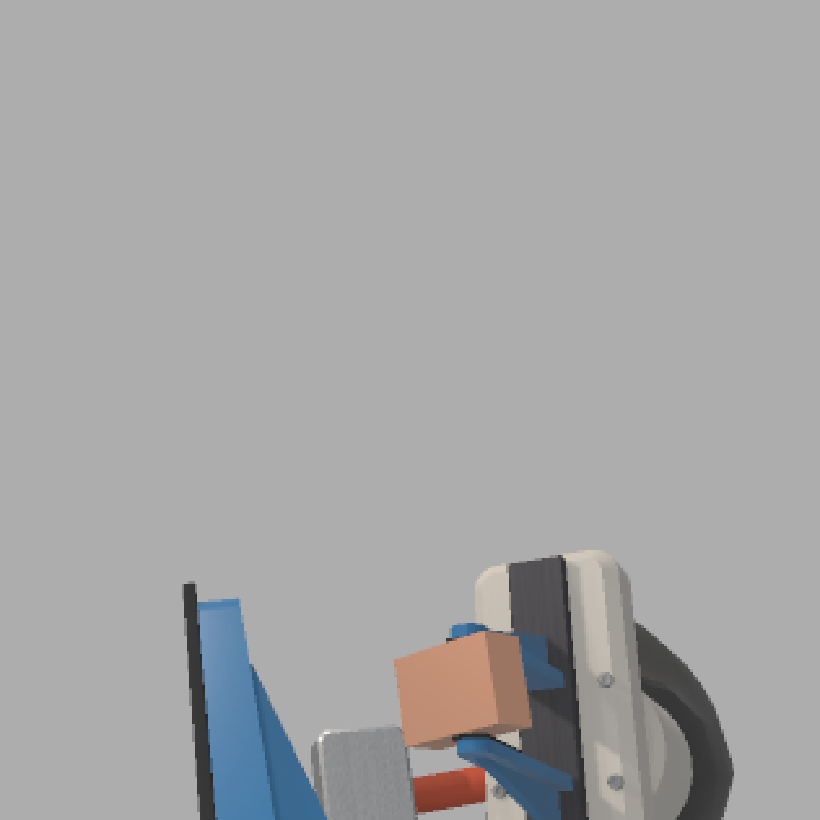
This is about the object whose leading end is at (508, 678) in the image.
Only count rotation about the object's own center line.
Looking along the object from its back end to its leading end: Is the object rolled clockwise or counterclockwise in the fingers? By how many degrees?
Clockwise, 4 degrees
